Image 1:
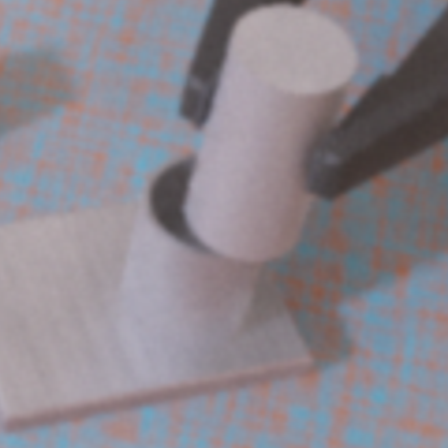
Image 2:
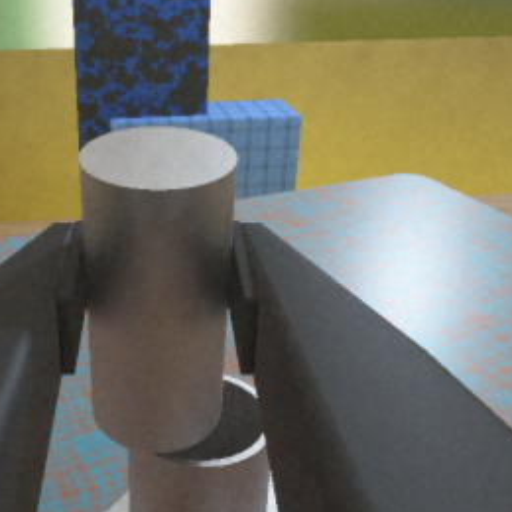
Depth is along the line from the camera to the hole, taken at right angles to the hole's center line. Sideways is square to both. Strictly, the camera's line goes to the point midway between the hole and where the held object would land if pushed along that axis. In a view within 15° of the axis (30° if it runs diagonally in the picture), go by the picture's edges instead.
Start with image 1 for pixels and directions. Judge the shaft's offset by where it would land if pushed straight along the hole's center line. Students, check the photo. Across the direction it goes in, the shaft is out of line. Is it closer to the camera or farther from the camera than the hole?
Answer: Closer
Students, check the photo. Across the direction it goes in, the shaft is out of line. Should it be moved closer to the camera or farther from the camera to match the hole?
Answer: Farther
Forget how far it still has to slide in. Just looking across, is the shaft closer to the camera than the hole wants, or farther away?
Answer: closer
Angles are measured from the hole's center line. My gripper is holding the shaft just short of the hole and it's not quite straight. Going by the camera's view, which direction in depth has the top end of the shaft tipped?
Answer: Away from the camera
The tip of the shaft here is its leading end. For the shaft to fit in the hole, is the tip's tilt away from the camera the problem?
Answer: No
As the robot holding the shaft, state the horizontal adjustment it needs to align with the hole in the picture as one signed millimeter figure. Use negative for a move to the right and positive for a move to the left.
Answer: +9.3 mm
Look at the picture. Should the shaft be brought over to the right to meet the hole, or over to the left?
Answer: left
